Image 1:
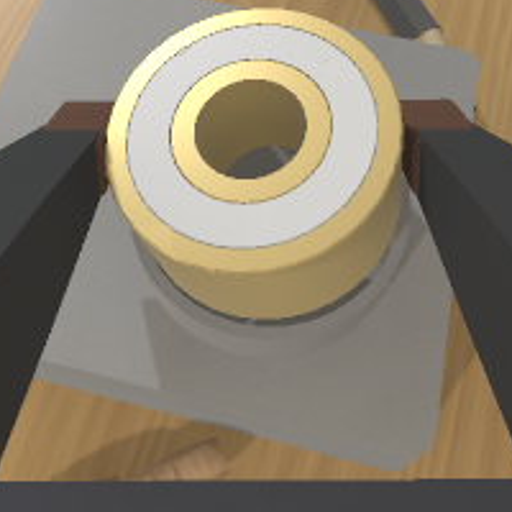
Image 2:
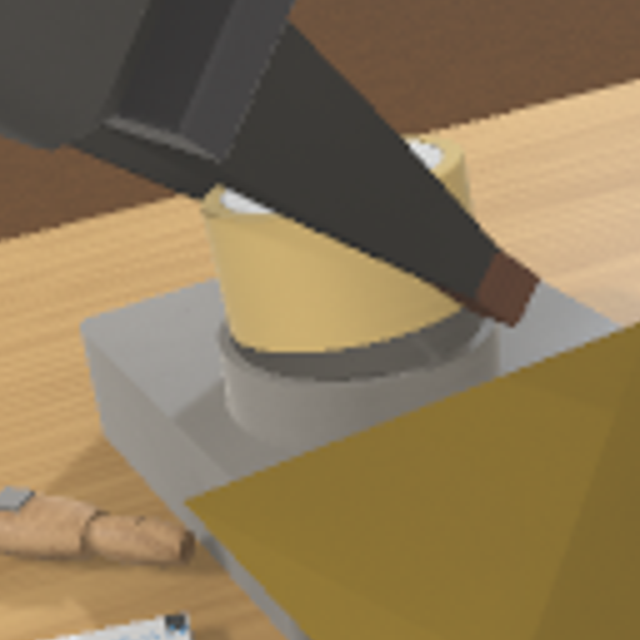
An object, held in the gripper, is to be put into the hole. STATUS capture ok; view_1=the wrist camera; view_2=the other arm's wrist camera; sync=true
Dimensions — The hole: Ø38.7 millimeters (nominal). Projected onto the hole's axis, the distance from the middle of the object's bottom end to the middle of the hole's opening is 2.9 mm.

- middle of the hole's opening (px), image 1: x=269, y=197
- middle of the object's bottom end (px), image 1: x=269, y=189
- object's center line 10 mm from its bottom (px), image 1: x=260, y=158
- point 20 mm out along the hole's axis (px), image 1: x=271, y=134
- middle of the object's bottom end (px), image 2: x=355, y=302
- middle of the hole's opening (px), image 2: x=357, y=320
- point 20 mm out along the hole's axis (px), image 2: x=343, y=191
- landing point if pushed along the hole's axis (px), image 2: x=357, y=320
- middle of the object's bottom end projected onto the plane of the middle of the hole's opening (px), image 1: x=269, y=197
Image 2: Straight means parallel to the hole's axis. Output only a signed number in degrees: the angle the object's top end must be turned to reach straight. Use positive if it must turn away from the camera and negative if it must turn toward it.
-7
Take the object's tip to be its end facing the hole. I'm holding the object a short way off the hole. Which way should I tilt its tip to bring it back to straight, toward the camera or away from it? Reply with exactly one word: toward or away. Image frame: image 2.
away
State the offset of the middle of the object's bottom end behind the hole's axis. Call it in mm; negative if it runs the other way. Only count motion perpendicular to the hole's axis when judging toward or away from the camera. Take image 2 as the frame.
0.0
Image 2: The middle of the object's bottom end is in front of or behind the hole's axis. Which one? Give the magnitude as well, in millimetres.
0.0 mm
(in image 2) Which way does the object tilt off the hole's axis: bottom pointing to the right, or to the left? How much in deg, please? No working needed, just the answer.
5° right
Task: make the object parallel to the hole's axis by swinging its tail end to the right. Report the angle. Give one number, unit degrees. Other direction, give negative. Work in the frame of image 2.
5
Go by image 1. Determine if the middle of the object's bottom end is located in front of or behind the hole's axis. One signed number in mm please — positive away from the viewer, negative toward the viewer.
0.0
